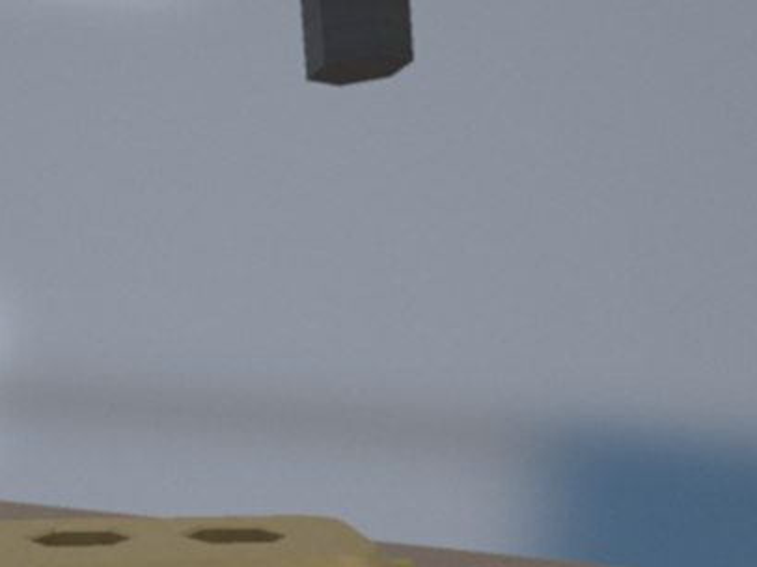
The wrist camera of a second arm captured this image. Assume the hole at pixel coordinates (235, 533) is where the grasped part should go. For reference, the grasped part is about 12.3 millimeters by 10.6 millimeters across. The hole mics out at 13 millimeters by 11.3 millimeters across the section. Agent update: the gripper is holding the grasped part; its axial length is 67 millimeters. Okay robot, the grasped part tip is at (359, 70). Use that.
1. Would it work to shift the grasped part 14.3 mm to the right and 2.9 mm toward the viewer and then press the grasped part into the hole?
No. That move goes the wrong way. Tilt the grasped part's rear end 4.3 deg to the right, pivoting on its tip. Roll it 22.3 deg anticlockwise, as seen from its rear end. Move the grasped part 14.3 mm to the left and 2.9 mm toward the viewer. Then guide it straight in.
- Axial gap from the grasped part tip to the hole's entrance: 53.4 mm
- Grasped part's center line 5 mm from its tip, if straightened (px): (359, 26)
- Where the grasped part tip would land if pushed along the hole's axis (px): (356, 530)
